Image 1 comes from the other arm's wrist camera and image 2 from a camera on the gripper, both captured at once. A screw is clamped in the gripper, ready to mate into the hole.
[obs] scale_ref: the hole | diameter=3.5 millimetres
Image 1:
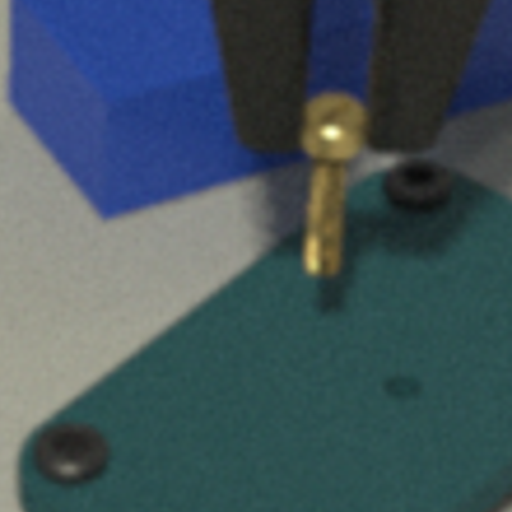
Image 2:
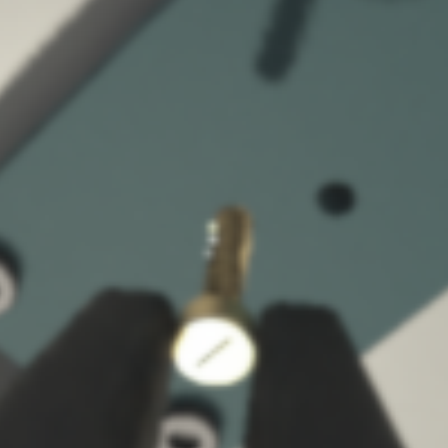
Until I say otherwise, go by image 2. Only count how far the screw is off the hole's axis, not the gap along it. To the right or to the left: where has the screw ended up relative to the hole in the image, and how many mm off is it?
To the left, 8 mm

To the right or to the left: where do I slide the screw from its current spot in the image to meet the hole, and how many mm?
To the right, 8 mm

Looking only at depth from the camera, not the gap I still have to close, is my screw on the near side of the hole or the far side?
It's on the near side.
